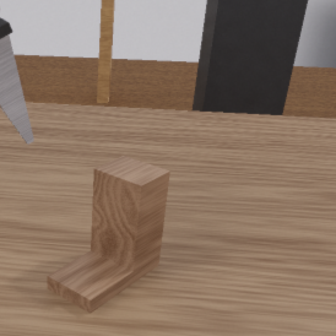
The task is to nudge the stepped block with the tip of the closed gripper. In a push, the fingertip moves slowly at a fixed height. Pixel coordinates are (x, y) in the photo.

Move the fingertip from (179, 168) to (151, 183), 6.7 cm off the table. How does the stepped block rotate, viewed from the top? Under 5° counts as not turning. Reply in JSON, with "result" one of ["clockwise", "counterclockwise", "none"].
{"result": "clockwise"}

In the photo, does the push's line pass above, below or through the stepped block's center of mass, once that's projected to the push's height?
Below it

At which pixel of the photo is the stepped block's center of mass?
(121, 229)

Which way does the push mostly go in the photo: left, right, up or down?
left
